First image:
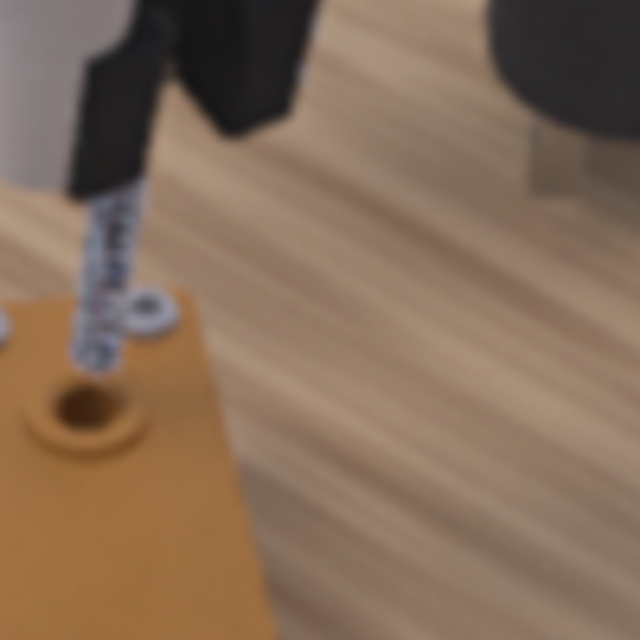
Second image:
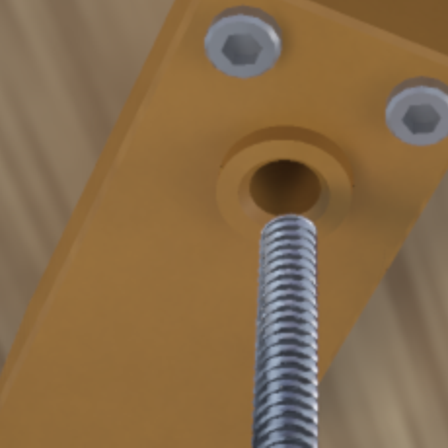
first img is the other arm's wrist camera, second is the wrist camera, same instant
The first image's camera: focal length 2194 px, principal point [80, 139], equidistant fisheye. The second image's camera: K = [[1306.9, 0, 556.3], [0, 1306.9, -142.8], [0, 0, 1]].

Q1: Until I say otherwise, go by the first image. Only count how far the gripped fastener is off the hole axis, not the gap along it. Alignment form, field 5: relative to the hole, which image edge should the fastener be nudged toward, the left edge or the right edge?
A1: Left edge

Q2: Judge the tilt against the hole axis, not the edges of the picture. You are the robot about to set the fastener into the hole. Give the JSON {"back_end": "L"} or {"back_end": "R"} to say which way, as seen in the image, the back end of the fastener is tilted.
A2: {"back_end": "R"}
